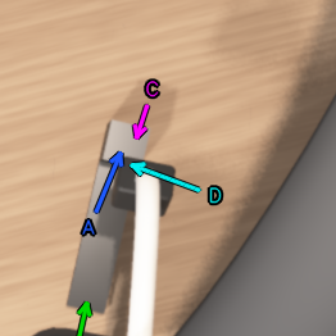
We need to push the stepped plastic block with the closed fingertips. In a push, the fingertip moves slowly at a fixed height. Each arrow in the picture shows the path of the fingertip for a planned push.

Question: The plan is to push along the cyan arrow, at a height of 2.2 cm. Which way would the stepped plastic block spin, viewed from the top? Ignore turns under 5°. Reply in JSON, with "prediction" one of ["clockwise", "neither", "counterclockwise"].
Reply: {"prediction": "counterclockwise"}
